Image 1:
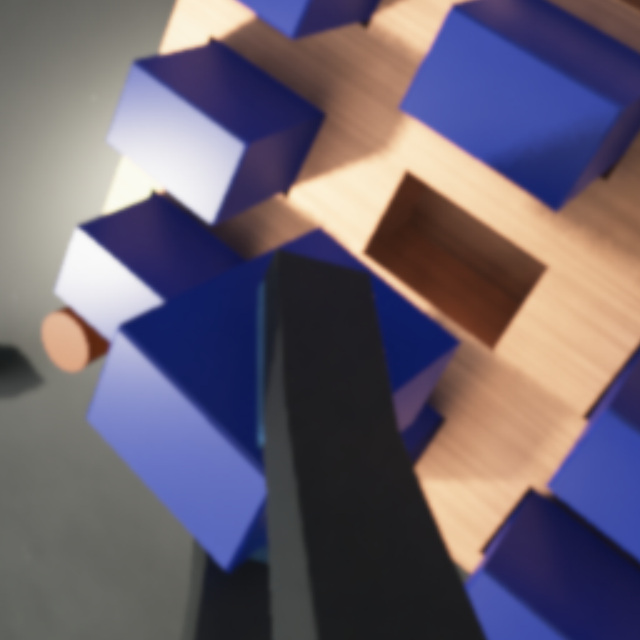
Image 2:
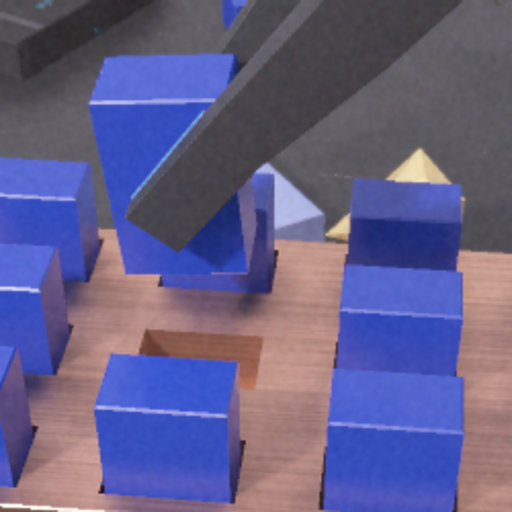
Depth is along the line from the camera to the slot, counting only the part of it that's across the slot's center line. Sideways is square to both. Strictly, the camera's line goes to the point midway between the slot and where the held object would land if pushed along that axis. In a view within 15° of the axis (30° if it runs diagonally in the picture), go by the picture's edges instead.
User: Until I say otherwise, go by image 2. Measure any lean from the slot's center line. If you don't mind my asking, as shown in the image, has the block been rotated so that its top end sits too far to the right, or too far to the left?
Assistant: Its top end sits 5° too far to the left.
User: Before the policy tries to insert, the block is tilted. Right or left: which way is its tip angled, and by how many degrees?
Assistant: Right, 5 degrees
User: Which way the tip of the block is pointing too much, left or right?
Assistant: It points too much to the right.
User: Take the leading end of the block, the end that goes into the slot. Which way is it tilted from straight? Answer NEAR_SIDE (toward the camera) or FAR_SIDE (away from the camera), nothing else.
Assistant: FAR_SIDE
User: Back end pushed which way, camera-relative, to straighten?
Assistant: Away from the camera.
